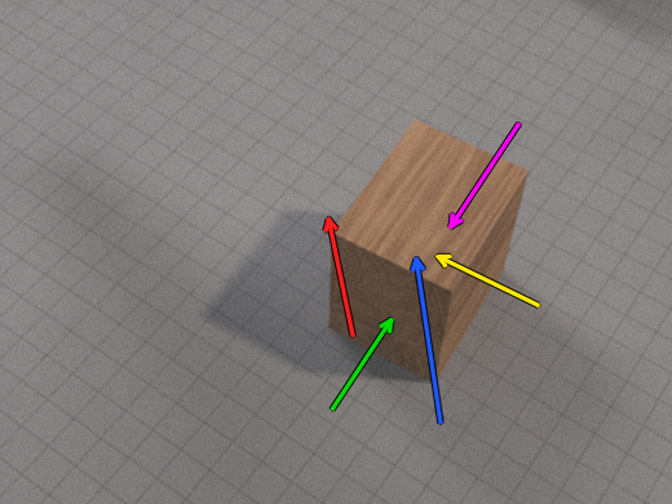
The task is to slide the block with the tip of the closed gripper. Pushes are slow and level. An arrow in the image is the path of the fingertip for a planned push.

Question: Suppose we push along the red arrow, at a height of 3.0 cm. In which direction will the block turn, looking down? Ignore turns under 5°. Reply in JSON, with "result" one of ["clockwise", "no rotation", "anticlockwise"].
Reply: {"result": "clockwise"}
